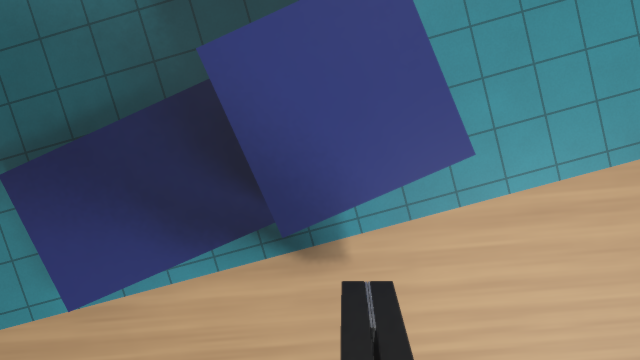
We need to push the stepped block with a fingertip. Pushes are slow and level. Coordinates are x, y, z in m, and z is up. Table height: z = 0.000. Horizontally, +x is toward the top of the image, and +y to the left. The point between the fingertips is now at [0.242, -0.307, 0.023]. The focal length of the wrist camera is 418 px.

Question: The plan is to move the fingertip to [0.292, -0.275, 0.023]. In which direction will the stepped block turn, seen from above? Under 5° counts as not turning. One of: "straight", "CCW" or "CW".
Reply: CW

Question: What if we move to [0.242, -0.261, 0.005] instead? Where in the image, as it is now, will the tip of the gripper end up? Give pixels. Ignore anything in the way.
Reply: [248, 283]

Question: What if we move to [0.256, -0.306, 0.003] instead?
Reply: [358, 247]
